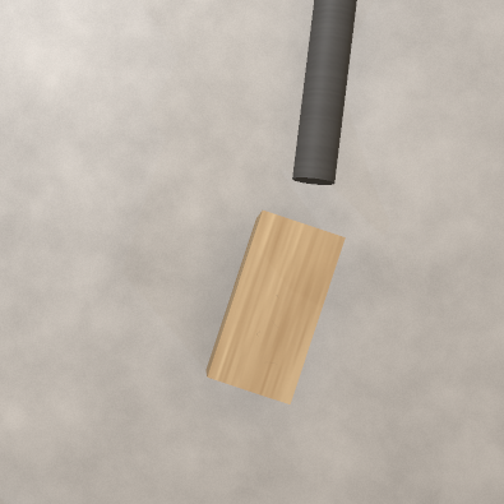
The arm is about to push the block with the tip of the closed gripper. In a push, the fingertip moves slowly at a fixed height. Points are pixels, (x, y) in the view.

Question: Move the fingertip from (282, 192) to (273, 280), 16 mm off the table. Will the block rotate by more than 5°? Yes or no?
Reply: No
